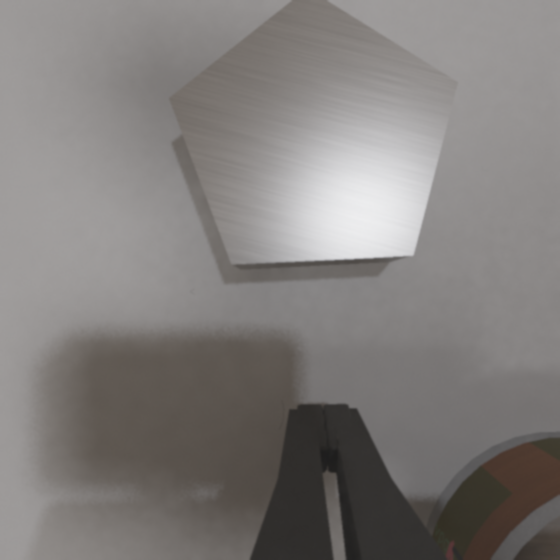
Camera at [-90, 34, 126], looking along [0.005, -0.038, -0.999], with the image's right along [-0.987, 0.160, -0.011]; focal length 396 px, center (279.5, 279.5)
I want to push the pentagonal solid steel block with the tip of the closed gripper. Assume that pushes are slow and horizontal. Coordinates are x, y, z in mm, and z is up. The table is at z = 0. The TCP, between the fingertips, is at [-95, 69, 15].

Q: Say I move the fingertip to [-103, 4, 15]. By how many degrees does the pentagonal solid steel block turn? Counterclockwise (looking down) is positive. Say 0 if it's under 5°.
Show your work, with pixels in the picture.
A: The push goes from [322, 415] to [312, 182].
In the picture, it goes mostly up.
The center of mass is at [312, 151]. Projected to the push's height, it's at [313, 146].
The push's line passes through the center of mass.
Pushing up, through the center of mass, slides it with almost no turn.
Answer: 0
